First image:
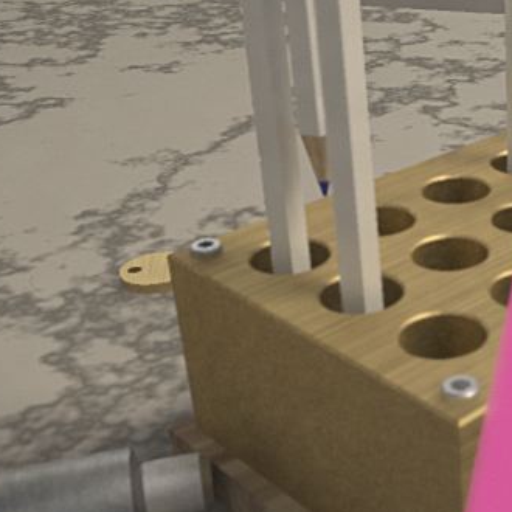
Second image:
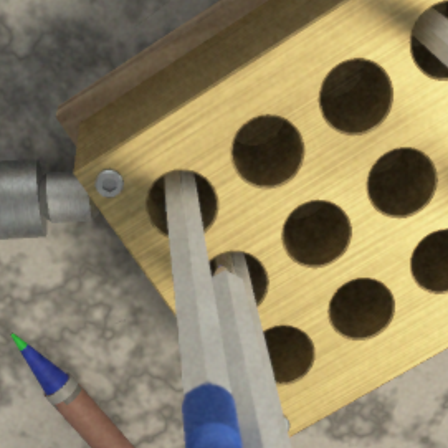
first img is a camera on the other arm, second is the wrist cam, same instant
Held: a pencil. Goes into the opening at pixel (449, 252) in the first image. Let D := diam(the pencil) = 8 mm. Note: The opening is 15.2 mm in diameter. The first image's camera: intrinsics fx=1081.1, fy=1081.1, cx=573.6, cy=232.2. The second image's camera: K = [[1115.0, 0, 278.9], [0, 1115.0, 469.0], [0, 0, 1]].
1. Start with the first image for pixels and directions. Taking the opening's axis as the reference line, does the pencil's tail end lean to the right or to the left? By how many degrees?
0.2° left

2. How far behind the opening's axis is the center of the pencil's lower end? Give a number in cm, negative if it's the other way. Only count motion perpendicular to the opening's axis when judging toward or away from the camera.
-0.36

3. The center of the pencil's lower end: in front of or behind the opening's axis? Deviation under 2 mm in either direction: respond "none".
in front

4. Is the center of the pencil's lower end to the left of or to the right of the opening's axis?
left
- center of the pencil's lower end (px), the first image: (325, 195)
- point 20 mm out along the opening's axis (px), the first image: (445, 157)
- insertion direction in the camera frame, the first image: [-0.01, 0.90, 0.44]
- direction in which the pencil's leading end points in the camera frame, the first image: [0.00, 0.91, 0.41]
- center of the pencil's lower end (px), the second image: (220, 266)
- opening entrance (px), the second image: (316, 234)
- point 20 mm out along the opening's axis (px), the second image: (330, 267)
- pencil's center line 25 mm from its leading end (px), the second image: (229, 312)
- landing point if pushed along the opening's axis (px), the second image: (215, 240)
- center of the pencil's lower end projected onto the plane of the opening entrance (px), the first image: (332, 269)
